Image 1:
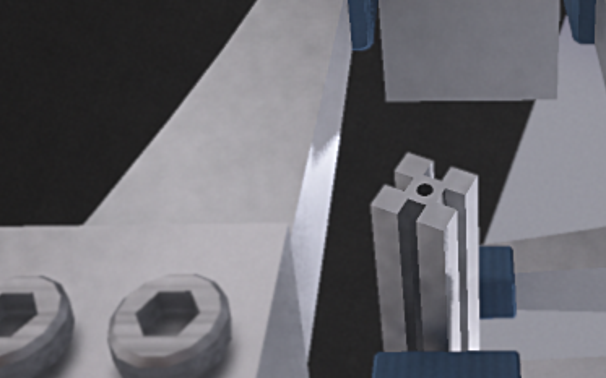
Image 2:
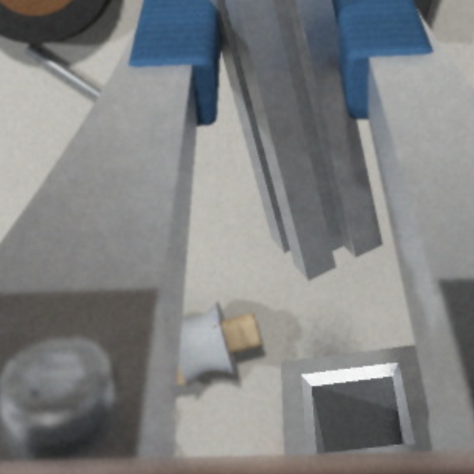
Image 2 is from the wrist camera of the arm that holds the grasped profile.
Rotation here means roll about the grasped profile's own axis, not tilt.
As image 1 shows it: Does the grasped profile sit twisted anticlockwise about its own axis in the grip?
No

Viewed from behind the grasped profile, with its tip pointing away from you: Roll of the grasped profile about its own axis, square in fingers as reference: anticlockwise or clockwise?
Anticlockwise
